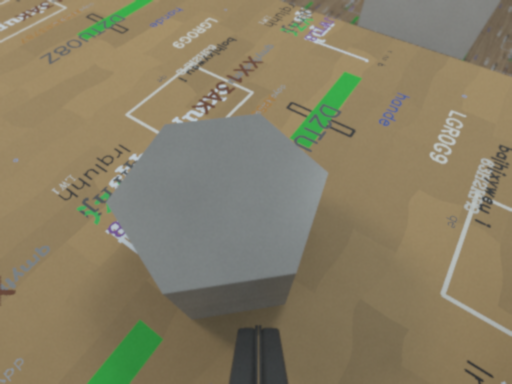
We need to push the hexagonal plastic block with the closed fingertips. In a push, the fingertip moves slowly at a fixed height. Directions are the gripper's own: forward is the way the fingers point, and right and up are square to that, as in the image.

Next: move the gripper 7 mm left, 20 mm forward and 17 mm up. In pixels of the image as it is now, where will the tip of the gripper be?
[239, 263]

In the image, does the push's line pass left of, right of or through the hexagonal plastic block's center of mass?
Through it

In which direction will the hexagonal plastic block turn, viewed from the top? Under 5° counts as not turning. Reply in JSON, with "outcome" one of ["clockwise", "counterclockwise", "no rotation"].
{"outcome": "no rotation"}
